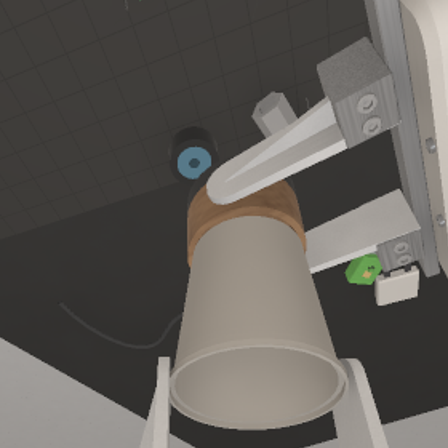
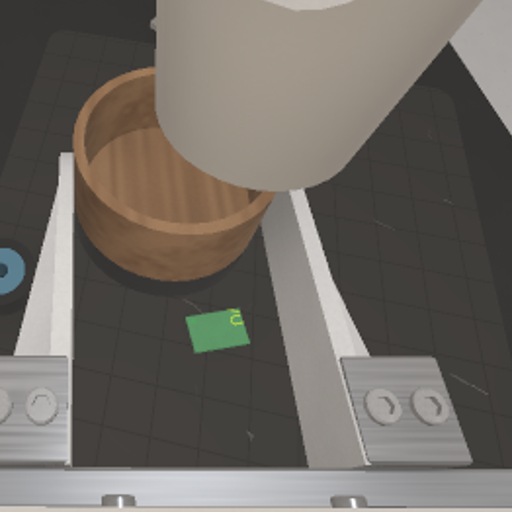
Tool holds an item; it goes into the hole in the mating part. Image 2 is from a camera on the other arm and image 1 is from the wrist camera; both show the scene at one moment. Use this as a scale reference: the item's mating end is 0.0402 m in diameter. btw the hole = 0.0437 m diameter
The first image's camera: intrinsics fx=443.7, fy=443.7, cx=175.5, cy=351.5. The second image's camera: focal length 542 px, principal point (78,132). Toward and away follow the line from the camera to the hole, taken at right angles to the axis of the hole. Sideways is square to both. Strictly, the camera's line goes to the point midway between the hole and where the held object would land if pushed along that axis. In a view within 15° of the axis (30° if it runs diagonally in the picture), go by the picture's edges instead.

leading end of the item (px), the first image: (247,259)
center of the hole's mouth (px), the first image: (246,255)
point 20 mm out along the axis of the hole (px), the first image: (250,291)
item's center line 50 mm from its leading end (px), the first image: (253,376)
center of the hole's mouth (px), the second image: (177,140)
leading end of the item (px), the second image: (254,110)
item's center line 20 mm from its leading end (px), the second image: (281,32)
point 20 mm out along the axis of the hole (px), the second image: (191,80)
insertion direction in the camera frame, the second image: [0.00, 0.62, 0.79]
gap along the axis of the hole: 16 mm
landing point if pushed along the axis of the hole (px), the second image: (236,156)
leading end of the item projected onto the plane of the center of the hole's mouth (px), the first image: (243,230)

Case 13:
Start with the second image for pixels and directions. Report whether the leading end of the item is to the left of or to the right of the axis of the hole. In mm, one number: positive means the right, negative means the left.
14

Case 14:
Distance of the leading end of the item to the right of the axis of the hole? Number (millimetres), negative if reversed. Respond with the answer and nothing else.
14

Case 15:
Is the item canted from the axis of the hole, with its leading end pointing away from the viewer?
no

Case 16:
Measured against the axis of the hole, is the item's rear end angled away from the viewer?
yes

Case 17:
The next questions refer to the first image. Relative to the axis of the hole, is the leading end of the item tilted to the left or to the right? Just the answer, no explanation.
right

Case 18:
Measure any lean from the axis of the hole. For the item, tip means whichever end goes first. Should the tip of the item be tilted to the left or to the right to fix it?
The tip should be tilted to the left.
